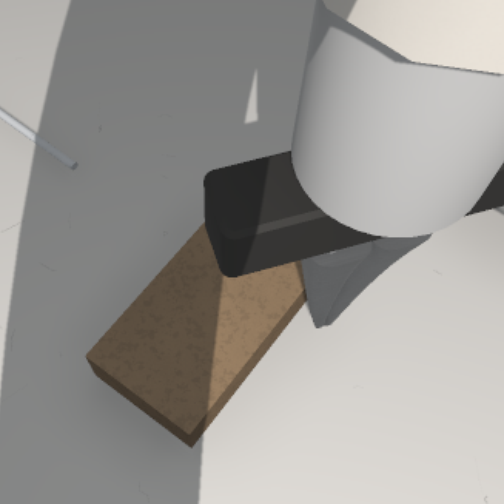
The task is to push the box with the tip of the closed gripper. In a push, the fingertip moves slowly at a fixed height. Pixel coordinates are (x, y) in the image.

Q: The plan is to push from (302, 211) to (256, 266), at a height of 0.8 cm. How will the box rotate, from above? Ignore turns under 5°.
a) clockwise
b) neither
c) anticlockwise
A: b
